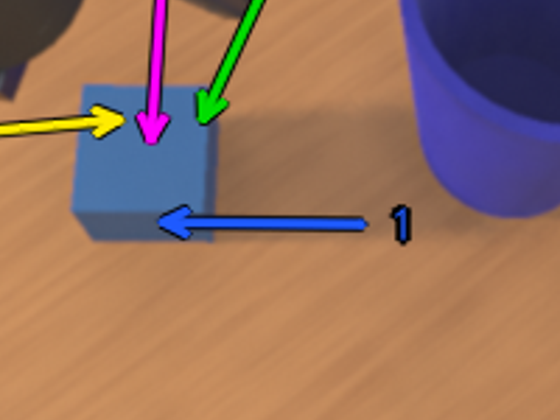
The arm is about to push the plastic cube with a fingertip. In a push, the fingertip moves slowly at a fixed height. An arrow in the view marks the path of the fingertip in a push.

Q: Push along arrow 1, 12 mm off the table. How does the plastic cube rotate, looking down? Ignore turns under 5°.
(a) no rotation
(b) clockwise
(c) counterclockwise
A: b
